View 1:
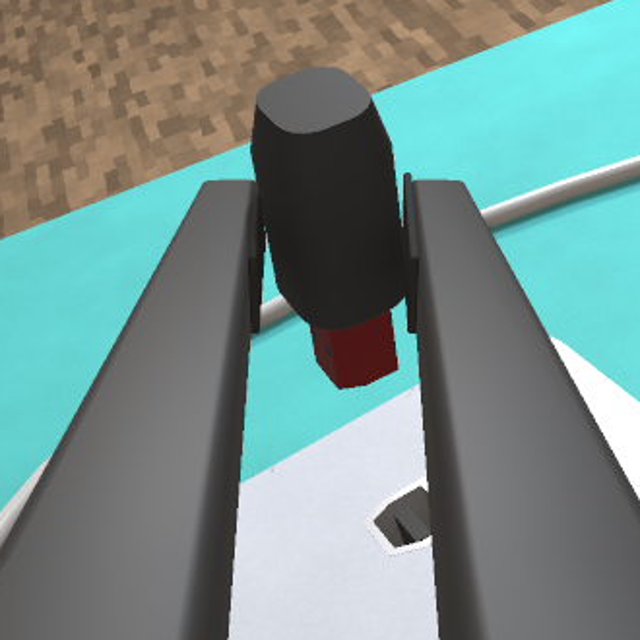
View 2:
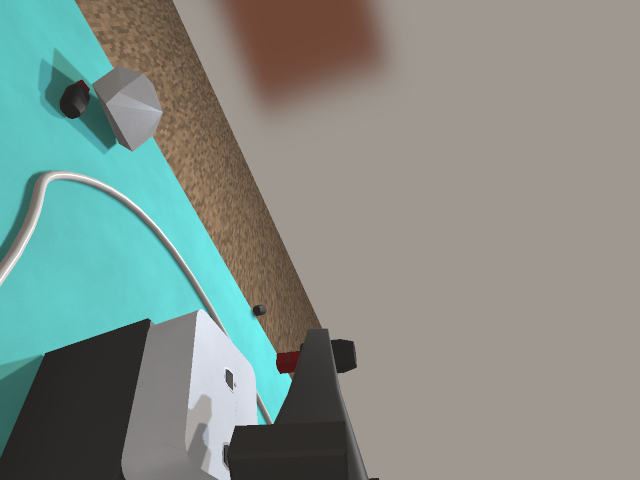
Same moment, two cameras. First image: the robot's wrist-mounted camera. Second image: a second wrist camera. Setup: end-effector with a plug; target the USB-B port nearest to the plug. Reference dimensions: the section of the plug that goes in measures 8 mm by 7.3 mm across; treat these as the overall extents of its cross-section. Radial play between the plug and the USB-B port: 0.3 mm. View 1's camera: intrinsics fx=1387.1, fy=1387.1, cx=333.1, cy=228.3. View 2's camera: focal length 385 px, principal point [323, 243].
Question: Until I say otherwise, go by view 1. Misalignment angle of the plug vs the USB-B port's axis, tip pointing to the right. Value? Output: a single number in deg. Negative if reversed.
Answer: -8

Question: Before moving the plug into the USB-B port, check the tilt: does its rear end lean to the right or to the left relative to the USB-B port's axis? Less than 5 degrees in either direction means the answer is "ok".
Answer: right

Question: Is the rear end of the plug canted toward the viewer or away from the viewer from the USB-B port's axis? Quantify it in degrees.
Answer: 8 degrees toward

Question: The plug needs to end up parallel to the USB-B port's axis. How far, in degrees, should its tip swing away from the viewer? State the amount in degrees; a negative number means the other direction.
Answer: -8
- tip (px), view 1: [354, 364]
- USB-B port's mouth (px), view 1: [410, 519]
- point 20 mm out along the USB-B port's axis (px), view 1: [367, 399]
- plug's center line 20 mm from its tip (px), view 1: [333, 230]
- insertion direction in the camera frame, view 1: [0.28, 0.81, 0.51]
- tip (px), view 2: [278, 362]
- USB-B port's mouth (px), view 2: [229, 378]
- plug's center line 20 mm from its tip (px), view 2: [319, 358]
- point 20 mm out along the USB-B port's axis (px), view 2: [267, 366]
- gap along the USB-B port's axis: 25.4 mm
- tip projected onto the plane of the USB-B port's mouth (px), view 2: [229, 378]
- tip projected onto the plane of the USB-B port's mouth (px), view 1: [410, 518]
